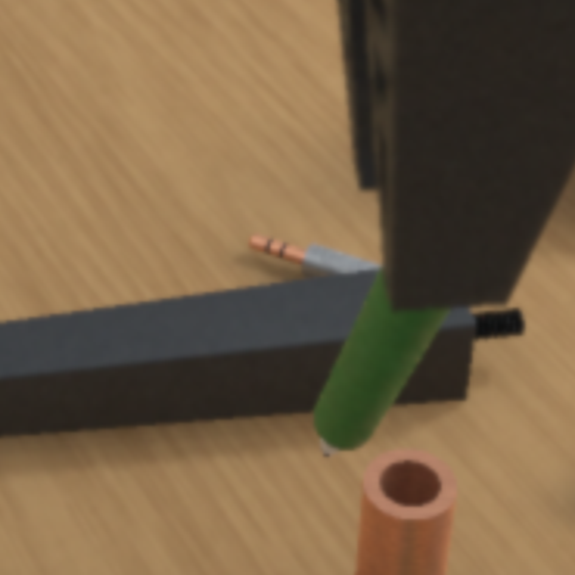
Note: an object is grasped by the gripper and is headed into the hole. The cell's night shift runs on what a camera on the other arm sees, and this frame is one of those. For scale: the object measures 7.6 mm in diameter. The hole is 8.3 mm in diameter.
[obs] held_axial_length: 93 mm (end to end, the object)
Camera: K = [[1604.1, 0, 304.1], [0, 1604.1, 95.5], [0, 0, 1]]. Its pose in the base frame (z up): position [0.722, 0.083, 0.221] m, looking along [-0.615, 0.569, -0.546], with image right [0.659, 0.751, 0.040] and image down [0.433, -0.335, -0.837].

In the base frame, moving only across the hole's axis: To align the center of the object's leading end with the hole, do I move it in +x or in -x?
+x

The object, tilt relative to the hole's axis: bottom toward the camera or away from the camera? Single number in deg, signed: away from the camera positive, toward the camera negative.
30

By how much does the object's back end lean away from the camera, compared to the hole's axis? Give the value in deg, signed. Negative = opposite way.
-30

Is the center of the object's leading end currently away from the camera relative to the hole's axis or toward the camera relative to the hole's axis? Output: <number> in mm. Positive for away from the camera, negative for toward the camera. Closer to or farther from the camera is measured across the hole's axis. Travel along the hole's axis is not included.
-3.2

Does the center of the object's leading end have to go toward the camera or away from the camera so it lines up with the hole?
away

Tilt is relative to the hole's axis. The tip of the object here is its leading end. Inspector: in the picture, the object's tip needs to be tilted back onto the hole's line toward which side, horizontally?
Right

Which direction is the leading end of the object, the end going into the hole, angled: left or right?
left

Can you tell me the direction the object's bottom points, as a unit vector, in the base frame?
[-0.44, 0.27, -0.86]

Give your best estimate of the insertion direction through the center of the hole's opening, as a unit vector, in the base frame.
[0.00, 0.00, -1.00]
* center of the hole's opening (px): (410, 483)
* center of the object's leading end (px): (326, 453)
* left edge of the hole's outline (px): (379, 480)
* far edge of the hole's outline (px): (411, 460)
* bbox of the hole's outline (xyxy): [379, 460, 440, 507]
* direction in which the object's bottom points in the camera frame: [-0.12, 0.44, 0.89]
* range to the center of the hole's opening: 21.9 cm
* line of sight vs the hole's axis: 44°
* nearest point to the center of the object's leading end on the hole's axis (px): (414, 444)
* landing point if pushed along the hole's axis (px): (323, 492)
